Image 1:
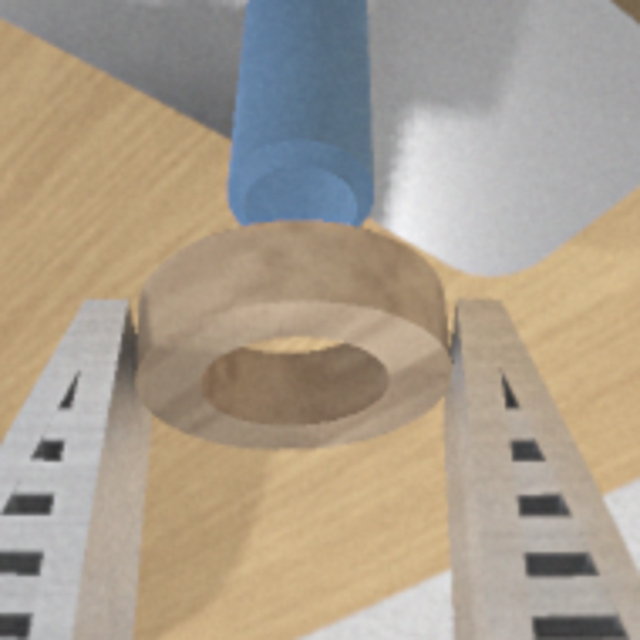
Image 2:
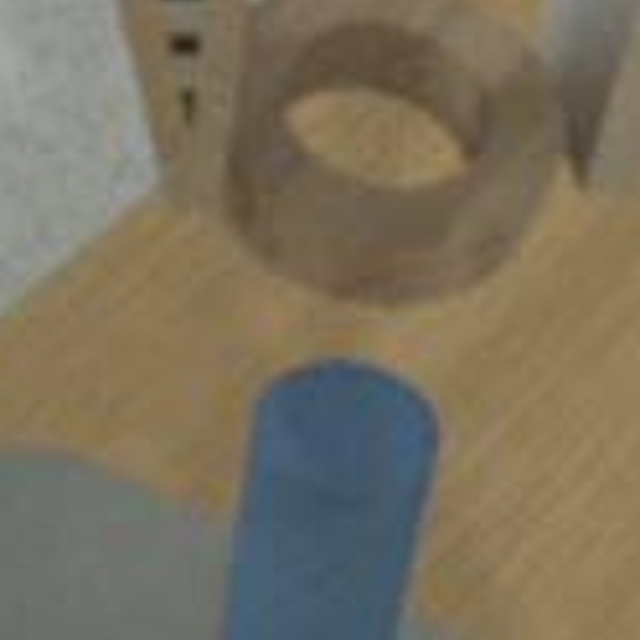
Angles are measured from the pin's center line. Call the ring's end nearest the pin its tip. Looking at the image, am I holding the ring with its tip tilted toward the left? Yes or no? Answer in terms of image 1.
Yes
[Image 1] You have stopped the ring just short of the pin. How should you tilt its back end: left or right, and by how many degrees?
Left, 3°
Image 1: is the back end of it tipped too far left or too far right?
right
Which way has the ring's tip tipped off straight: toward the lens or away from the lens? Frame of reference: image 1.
Toward the lens, by 11°.
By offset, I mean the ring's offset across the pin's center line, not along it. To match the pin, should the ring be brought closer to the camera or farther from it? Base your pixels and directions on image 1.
Farther
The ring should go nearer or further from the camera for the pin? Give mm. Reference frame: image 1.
Further, 7.0 mm.
